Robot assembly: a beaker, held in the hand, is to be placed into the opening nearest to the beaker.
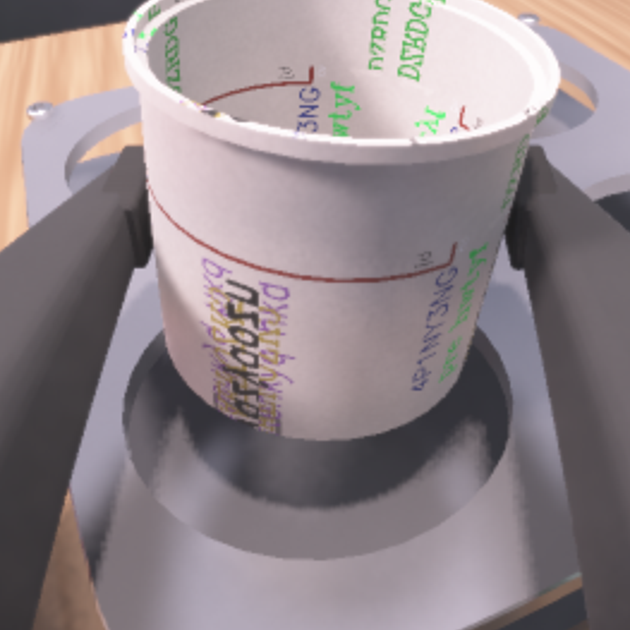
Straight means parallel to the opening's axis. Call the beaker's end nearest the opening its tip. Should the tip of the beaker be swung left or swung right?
It should be swung right.
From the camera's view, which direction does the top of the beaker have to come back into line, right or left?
Left
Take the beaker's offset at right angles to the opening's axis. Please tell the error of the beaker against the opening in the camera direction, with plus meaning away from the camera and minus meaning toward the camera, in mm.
+11 mm
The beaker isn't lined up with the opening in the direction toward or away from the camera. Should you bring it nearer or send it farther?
Nearer
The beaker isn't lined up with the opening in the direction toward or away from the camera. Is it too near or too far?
Too far
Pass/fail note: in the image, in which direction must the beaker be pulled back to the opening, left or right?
Left
